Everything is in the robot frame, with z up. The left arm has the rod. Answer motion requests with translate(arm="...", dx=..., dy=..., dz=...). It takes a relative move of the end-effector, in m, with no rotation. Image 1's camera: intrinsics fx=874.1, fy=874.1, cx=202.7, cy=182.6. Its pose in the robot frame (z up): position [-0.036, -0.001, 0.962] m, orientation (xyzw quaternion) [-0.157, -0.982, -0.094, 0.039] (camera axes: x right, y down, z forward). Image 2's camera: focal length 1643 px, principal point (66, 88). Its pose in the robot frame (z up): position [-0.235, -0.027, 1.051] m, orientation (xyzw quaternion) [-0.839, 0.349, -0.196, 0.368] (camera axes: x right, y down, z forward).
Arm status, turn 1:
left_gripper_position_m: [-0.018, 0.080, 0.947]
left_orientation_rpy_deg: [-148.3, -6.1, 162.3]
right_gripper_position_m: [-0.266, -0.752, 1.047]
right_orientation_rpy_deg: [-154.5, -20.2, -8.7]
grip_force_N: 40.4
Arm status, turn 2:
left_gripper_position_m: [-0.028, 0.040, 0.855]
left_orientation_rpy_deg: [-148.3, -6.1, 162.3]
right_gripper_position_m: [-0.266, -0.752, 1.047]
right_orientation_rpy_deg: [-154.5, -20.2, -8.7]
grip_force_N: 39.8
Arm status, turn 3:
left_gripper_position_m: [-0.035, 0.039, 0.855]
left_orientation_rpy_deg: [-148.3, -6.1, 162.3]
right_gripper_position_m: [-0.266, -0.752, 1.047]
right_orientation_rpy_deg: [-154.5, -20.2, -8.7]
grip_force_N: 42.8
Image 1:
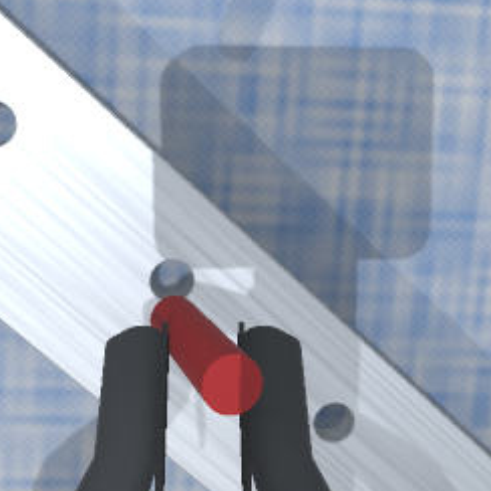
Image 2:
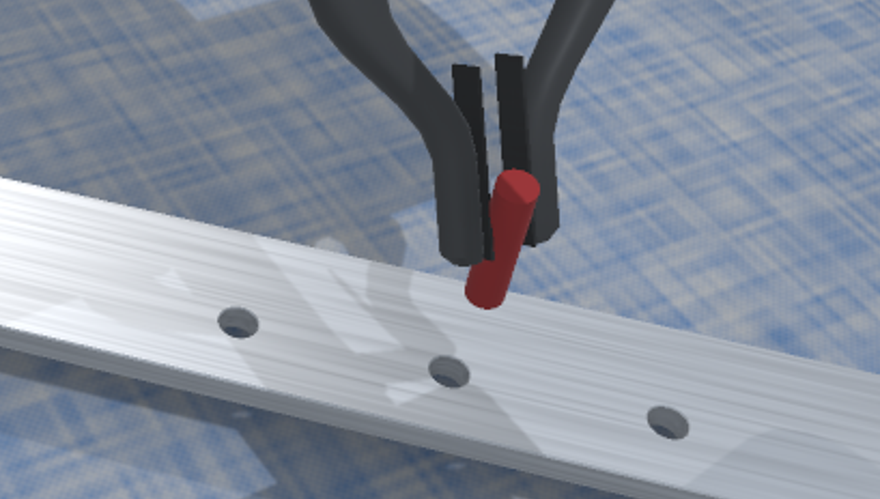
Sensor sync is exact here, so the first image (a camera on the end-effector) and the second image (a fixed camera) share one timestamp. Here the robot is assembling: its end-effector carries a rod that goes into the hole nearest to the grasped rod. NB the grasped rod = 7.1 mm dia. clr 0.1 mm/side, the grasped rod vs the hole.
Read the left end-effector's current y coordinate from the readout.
0.039 m
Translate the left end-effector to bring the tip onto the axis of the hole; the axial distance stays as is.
translate(arm="left", dx=-0.001, dy=0.001, dz=0.000)
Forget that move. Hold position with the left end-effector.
translate(arm="left", dx=0.000, dy=0.000, dz=0.000)
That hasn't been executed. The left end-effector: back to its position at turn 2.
translate(arm="left", dx=0.007, dy=0.001, dz=0.000)
